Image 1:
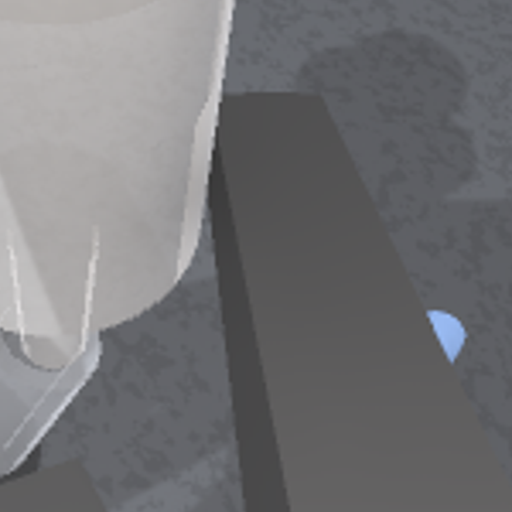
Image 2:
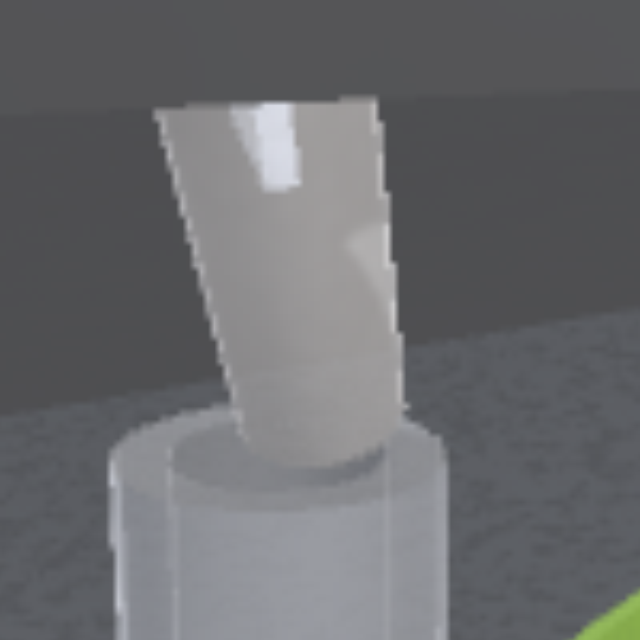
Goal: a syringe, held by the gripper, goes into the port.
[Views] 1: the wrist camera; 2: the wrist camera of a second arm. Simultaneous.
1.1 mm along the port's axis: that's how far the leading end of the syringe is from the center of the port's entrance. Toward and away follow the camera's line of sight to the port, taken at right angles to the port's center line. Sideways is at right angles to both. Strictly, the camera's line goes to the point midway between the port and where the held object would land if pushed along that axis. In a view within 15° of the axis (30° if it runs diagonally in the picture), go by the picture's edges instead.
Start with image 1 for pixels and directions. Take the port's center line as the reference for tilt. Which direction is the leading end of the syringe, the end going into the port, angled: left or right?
right
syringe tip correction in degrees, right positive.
-17.3
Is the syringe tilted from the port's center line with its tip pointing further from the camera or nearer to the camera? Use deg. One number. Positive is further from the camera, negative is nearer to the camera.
13.7
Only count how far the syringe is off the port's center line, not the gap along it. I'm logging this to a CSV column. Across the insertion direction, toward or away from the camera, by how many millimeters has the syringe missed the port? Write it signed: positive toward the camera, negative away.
1
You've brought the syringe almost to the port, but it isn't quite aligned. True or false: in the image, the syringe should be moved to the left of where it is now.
True
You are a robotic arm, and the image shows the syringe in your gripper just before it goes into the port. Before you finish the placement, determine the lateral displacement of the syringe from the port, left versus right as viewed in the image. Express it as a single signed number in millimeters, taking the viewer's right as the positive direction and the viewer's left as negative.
+1 mm
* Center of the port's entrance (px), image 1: (40, 333)
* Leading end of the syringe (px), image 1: (53, 340)
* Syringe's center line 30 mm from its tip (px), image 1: (52, 50)
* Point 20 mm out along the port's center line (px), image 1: (162, 162)
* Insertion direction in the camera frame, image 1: [-0.36, 0.55, 0.76]
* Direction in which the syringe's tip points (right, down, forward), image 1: [0.02, 0.55, 0.84]
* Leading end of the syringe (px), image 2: (321, 413)
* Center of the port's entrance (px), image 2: (277, 454)
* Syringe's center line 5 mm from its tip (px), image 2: (294, 257)
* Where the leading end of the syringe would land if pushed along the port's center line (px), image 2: (322, 454)
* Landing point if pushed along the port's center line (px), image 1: (47, 348)
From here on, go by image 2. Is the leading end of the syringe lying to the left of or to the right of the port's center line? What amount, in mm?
Right, 1 mm
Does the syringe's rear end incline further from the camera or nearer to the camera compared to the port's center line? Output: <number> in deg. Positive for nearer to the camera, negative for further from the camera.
20.6
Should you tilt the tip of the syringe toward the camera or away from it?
toward
